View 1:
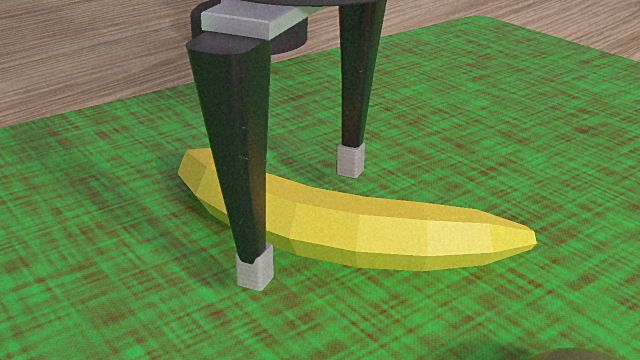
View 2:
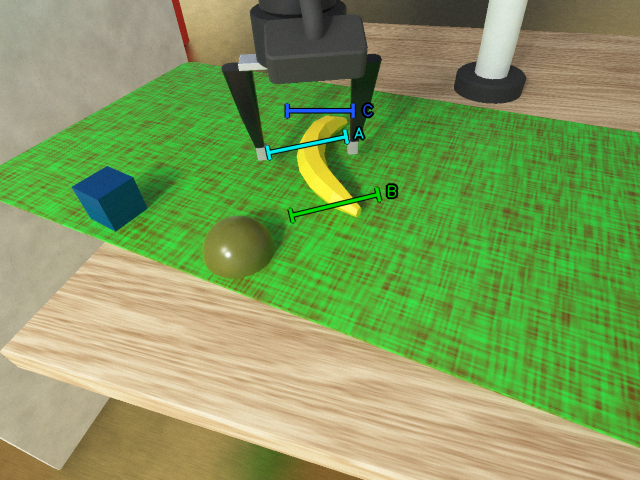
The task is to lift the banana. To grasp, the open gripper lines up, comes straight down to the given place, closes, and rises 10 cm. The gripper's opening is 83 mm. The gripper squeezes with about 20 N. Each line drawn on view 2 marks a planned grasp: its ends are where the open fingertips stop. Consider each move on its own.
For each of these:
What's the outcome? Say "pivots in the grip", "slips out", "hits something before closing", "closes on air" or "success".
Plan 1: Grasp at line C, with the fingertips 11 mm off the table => closes on air
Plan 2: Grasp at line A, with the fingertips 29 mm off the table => closes on air
